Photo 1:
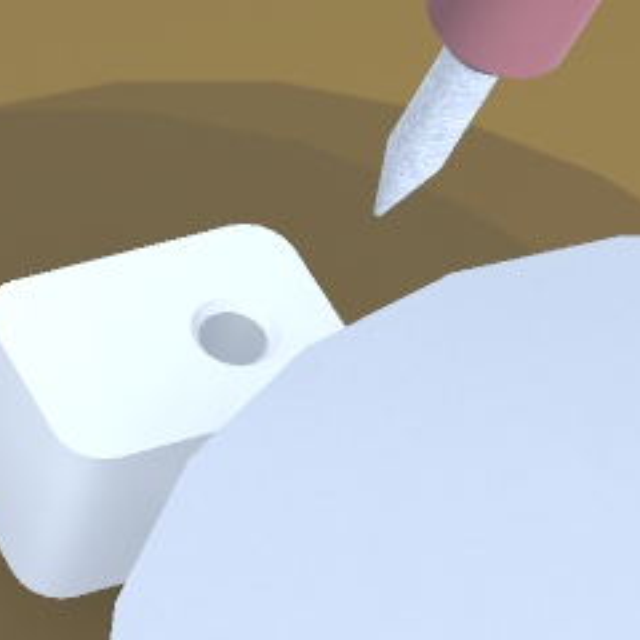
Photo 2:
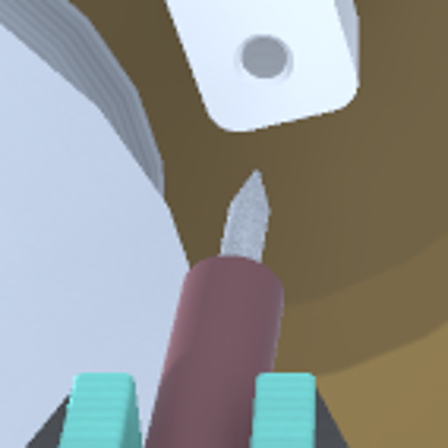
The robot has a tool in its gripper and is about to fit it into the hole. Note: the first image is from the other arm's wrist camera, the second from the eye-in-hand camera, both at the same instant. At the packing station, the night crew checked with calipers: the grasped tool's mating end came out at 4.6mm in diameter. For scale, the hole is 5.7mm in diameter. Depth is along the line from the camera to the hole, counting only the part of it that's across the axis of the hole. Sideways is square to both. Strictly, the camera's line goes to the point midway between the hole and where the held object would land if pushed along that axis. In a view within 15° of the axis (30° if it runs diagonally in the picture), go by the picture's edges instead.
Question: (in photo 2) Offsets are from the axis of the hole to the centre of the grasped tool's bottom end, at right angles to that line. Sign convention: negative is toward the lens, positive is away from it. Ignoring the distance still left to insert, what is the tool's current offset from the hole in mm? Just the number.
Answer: 8.1

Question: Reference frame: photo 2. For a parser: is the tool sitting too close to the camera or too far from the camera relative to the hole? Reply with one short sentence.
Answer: It is too far from the camera.

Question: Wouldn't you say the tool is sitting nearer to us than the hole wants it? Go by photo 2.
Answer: No

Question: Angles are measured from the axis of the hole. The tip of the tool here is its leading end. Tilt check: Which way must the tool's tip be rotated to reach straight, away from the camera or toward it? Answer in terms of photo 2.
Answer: The tip must be rotated 8.0° away from the camera.

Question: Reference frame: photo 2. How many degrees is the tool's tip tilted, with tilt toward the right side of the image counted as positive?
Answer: 2.4°
